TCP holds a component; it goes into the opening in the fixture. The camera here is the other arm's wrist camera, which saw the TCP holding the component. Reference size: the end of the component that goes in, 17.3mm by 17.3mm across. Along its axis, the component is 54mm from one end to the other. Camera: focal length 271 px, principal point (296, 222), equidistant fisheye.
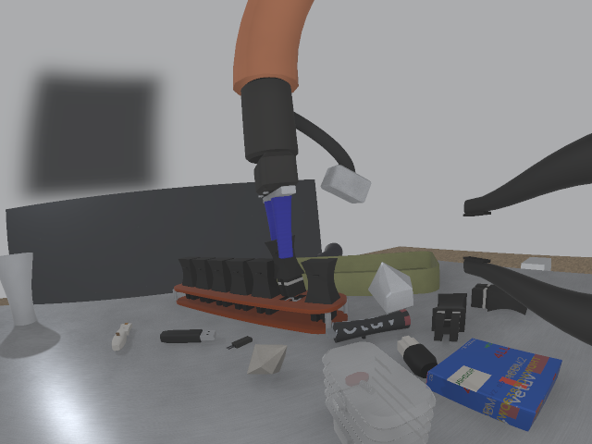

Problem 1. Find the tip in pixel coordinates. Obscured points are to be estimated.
(293, 293)
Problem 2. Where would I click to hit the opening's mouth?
(292, 297)
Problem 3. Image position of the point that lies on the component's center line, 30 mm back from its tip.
(285, 263)
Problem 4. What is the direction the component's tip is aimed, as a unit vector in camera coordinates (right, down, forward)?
[0.25, 0.97, -0.02]
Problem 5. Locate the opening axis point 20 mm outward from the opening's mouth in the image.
(290, 276)
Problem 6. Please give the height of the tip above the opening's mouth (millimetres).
3 mm
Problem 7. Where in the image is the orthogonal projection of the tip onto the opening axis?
(292, 294)
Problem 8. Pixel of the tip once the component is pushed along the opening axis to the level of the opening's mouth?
(294, 296)
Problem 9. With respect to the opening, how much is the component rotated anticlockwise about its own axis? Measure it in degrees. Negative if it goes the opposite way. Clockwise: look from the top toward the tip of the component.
-24
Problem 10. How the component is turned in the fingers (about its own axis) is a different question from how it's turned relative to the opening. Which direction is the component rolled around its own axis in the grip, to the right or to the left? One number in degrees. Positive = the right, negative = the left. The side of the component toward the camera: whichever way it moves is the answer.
20
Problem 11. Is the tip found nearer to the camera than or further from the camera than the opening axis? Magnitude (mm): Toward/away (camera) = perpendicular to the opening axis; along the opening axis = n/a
Can't tell exactly from this view: somewhere between 2 mm nearer and 12 mm further. I'd look again from closer, or from another side.
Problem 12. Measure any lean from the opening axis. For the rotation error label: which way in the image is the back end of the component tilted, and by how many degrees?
Left, 9°
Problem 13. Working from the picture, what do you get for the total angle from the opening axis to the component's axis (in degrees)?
9°
